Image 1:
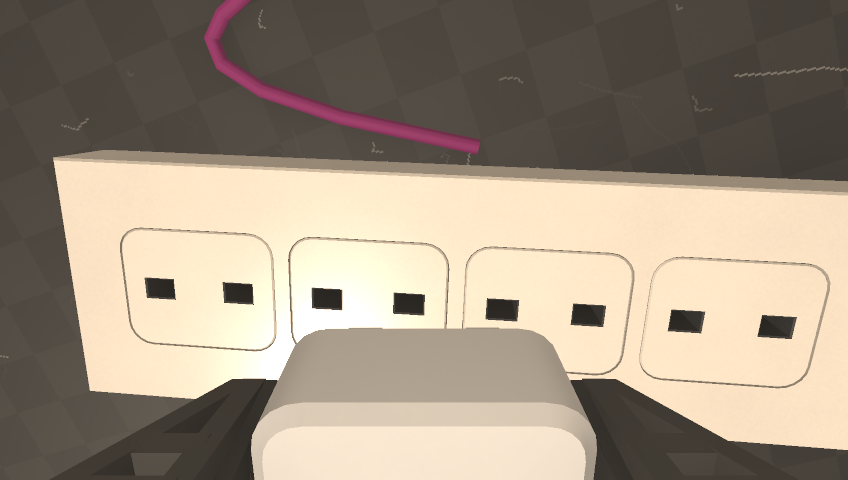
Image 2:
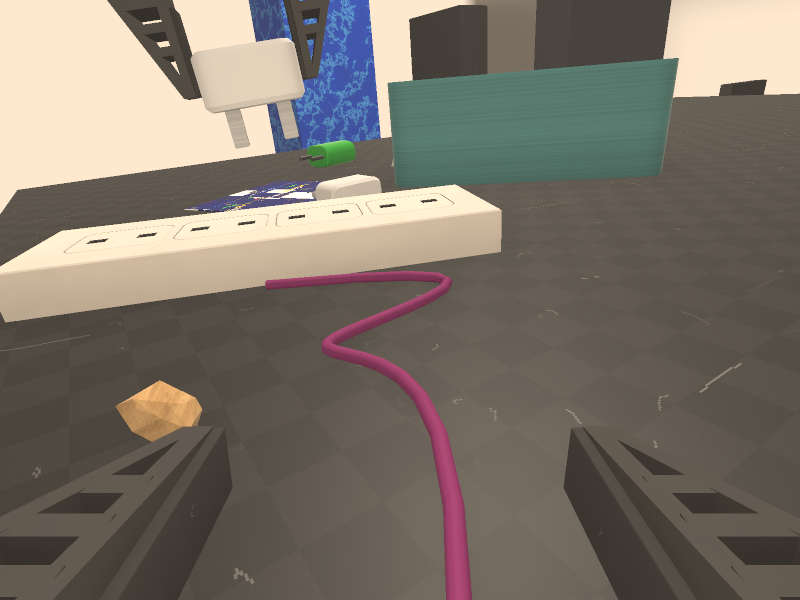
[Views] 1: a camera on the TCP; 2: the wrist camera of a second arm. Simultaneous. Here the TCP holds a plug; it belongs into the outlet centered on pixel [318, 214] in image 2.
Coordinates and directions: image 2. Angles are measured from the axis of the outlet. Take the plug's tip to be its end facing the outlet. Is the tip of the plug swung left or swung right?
It's swung right.

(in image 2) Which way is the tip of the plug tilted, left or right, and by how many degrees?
Right, 5 degrees

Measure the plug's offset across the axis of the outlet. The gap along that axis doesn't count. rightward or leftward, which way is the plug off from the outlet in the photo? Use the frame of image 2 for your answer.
leftward

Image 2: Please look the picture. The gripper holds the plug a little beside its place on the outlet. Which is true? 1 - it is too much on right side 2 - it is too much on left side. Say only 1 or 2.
2

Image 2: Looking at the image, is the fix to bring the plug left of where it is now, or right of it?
The fix is to bring it right.

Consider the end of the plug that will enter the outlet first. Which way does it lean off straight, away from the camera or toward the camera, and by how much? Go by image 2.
Toward the camera, 2°

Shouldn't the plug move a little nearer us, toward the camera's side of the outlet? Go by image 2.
No

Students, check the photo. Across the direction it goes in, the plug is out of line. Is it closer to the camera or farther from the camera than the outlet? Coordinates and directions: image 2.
Closer

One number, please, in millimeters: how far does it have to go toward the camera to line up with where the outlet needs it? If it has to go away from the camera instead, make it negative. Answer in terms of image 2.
-8.7 mm
